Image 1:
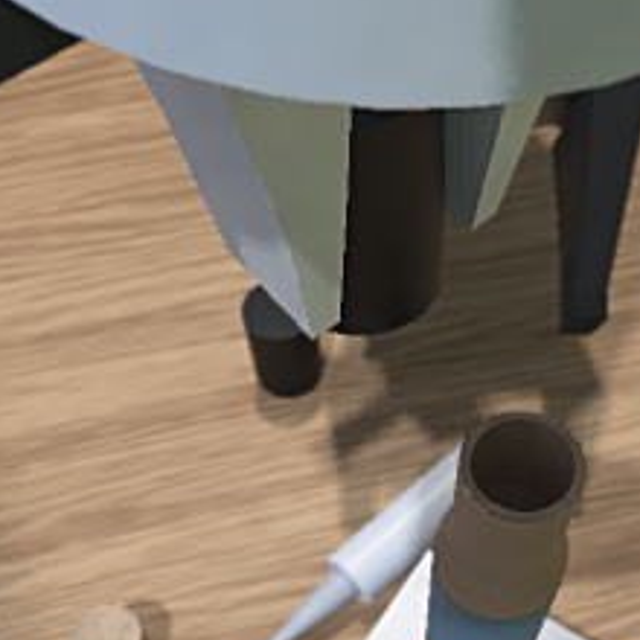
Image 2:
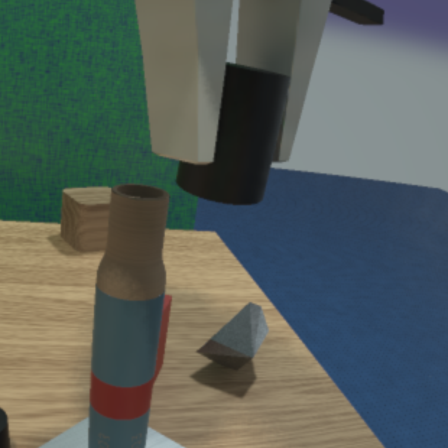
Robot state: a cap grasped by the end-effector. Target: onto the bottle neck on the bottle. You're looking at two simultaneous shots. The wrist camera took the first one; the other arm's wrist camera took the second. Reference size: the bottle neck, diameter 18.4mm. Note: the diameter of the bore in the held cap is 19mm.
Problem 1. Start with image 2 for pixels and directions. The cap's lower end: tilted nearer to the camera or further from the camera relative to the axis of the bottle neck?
further

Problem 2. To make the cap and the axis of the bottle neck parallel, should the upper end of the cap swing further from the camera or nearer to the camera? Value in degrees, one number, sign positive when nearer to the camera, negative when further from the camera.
-3

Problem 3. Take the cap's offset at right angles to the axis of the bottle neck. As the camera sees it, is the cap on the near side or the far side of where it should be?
the near side

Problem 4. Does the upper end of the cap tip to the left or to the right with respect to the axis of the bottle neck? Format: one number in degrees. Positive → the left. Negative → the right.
-3

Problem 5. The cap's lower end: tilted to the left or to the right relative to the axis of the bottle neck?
left

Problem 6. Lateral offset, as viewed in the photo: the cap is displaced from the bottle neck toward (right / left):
Right

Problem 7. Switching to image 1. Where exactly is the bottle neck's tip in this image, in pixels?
[522, 464]

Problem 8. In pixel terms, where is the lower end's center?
[364, 274]

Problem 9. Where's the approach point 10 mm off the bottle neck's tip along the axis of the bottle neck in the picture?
[532, 426]

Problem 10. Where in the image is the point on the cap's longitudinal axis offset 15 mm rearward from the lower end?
[354, 186]

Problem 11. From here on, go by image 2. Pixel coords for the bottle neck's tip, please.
[140, 191]

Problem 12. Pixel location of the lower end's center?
[219, 189]

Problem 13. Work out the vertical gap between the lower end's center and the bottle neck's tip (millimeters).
10.1

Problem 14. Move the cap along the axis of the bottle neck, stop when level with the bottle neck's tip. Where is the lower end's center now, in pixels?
[213, 226]

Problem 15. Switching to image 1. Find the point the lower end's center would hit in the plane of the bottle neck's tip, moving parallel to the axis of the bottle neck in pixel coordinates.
[366, 320]

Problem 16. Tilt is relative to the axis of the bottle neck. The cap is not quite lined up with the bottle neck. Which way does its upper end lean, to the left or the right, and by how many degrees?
To the left, 3°

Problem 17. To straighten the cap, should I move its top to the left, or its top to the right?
Top to the right
